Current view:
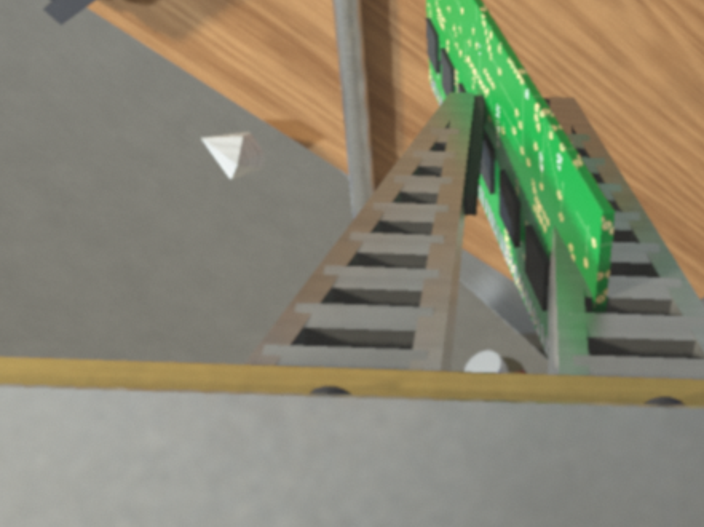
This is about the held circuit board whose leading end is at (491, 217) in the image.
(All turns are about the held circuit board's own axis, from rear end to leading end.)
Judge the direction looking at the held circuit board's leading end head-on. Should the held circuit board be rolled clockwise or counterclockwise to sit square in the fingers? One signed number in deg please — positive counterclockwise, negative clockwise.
19
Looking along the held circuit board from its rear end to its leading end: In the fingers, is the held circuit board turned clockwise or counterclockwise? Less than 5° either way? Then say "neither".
counterclockwise
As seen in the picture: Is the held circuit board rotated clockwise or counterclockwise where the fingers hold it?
counterclockwise
